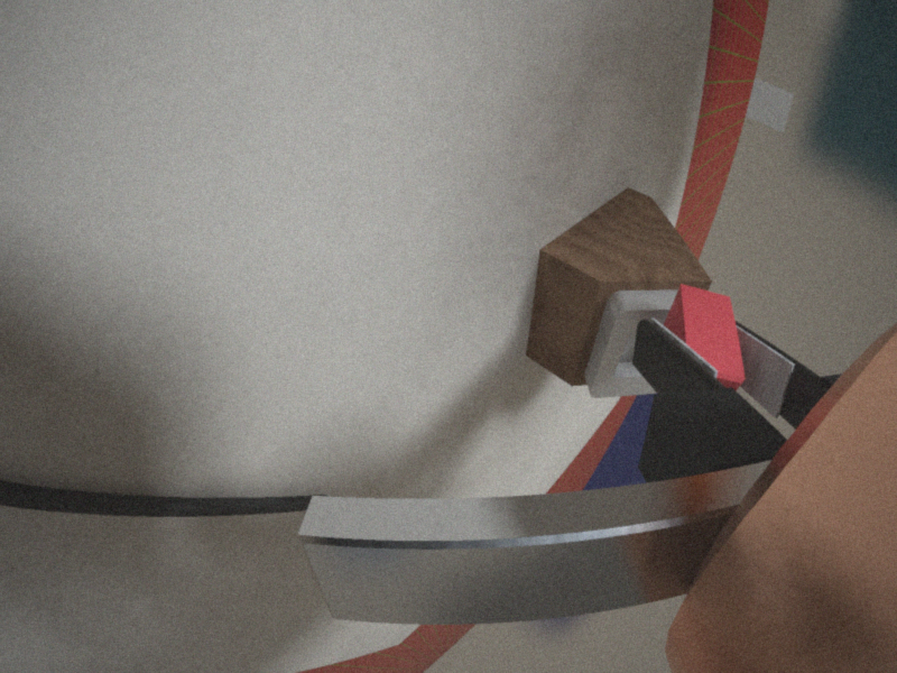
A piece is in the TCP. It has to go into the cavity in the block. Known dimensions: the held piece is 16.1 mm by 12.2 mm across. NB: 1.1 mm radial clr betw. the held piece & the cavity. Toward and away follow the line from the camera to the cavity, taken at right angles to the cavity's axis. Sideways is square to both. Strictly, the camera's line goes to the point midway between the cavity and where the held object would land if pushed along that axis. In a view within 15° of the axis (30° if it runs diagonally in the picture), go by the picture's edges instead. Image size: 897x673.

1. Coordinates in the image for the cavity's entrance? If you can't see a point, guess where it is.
(646, 354)
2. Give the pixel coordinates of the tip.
(693, 314)
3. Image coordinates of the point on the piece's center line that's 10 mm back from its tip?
(696, 346)
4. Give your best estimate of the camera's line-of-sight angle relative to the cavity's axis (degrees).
55 degrees
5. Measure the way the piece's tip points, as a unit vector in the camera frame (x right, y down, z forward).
[0.33, -0.71, 0.63]
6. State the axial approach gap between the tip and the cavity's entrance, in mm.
3.4 mm
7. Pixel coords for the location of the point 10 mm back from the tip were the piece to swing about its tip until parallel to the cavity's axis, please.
(710, 347)
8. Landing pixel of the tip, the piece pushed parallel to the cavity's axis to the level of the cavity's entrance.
(687, 304)
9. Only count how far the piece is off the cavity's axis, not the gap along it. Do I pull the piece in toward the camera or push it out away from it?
Push it out away from the camera, 10.5 mm.
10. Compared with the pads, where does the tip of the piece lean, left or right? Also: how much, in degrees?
Right, 20 degrees
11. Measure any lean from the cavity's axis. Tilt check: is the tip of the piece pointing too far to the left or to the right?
right
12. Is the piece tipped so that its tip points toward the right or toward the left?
Its tip points toward the right.
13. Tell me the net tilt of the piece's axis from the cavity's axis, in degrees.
20 degrees
